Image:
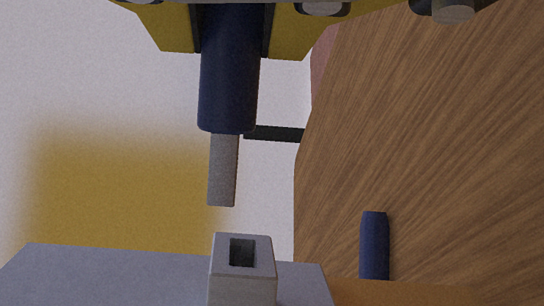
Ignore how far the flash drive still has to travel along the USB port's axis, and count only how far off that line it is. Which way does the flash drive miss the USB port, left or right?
left
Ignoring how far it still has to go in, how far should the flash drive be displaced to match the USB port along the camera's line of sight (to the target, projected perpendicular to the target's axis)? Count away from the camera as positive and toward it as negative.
+5 mm
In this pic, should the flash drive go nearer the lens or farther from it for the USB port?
Farther
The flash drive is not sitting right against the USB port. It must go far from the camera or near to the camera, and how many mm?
Far from the camera, by 5 mm.
